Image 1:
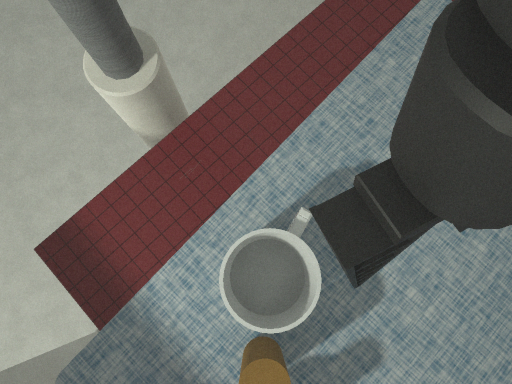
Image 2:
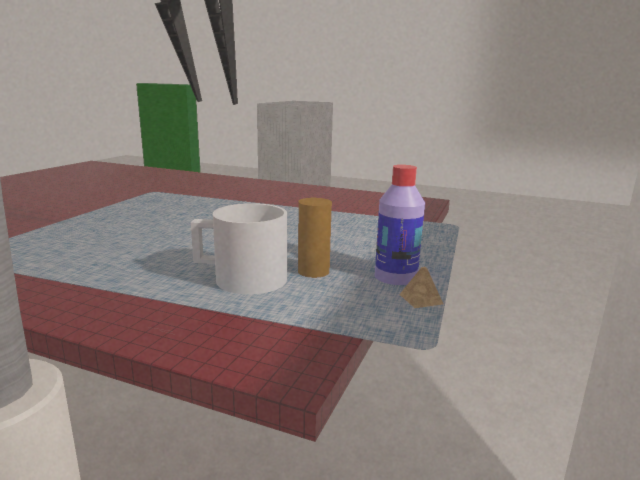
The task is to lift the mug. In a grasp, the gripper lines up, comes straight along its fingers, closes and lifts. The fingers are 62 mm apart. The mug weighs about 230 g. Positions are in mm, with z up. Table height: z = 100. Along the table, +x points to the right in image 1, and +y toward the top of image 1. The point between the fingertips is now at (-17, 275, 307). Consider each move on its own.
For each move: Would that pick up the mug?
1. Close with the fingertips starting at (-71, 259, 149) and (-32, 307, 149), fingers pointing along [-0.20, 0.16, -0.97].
Yes.
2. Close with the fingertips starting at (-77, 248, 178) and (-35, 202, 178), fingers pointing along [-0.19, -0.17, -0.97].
Yes.
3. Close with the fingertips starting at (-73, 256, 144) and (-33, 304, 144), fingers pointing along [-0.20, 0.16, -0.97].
Yes.
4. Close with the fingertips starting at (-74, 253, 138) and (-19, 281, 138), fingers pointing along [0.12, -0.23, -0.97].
Yes.
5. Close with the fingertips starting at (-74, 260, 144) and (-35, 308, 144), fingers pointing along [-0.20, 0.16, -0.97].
Yes.
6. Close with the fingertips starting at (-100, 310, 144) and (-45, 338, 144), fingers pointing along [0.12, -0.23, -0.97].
No.
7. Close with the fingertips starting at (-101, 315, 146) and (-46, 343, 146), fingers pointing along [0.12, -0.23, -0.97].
No.
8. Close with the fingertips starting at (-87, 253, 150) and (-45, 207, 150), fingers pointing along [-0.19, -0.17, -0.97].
Yes.
